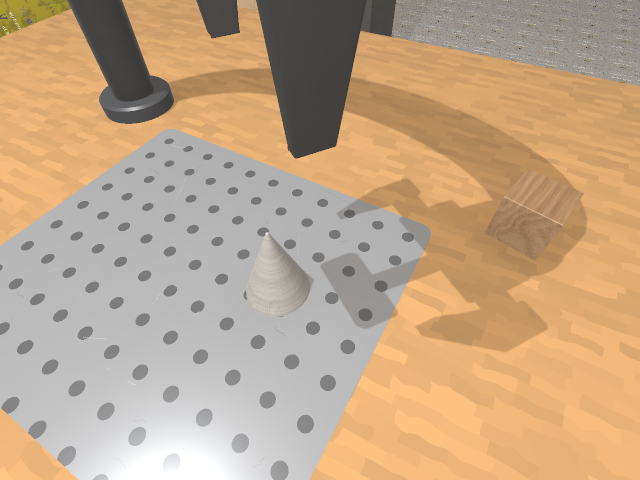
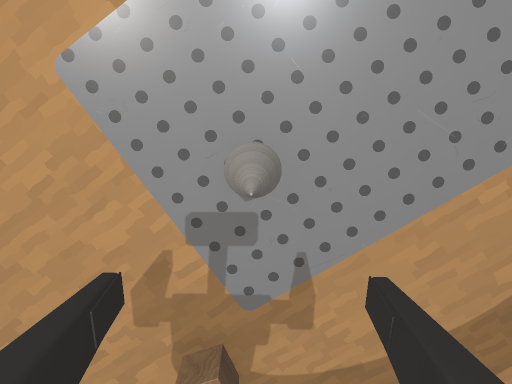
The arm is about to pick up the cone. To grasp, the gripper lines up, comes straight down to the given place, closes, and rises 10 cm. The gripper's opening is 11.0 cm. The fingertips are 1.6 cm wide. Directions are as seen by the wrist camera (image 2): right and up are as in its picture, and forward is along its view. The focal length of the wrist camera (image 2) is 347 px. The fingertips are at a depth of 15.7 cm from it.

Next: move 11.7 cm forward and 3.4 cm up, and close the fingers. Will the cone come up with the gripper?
No

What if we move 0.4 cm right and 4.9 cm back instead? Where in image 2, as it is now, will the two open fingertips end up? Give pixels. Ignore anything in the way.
[74, 330] and [428, 336]

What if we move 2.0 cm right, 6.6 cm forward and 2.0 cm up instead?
[194, 228] and [365, 231]

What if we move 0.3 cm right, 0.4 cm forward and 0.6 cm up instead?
[133, 272] and [370, 276]

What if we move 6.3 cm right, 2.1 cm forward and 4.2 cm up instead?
[261, 194] and [476, 198]

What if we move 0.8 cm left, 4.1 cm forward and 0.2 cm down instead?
[135, 271] and [329, 274]

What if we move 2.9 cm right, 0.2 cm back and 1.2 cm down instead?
[185, 316] and [433, 320]

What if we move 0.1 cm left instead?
[121, 287] and [364, 291]
